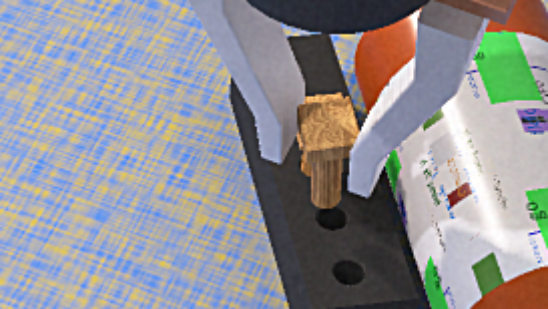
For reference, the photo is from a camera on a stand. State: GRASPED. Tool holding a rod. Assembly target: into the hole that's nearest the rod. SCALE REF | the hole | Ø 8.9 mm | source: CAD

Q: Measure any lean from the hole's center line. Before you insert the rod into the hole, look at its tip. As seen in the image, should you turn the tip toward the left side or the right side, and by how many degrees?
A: The left side, 3 degrees

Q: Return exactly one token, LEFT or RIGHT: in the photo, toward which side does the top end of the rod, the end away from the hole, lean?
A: LEFT

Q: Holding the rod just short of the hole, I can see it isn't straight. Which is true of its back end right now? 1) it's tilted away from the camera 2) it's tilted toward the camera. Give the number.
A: 2

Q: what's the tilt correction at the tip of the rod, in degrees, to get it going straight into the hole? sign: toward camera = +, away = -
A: +12°

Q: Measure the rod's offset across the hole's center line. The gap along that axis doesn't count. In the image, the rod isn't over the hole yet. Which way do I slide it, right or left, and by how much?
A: Right, 3 mm

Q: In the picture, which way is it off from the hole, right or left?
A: left

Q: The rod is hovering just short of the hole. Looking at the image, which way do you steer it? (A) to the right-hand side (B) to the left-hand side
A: A

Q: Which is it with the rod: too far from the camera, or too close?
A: Too close to the camera, 2 mm.

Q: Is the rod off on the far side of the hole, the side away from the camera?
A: No

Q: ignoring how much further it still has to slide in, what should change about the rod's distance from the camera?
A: make it farther
